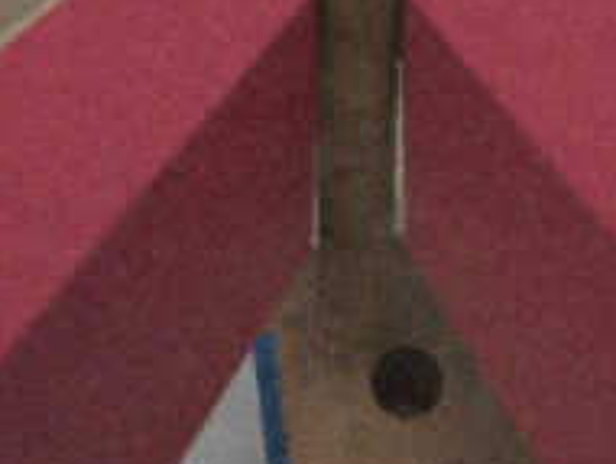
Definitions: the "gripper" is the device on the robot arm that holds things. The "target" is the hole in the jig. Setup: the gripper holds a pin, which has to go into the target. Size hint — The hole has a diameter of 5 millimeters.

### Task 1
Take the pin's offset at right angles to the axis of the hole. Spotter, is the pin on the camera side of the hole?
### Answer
No

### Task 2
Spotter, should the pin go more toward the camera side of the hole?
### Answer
Yes

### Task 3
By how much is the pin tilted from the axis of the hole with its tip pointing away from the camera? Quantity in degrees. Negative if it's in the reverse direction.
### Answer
-21

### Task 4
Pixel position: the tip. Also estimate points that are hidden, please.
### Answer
(354, 326)

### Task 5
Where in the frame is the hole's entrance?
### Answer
(406, 381)

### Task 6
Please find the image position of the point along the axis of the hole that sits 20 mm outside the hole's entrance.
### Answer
(413, 259)

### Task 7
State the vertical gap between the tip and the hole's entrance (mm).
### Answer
6 mm

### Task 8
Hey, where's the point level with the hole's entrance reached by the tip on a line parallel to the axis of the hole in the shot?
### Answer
(355, 358)

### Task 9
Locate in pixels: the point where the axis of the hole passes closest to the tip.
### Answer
(408, 350)

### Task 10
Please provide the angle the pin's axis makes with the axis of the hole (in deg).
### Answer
21 degrees
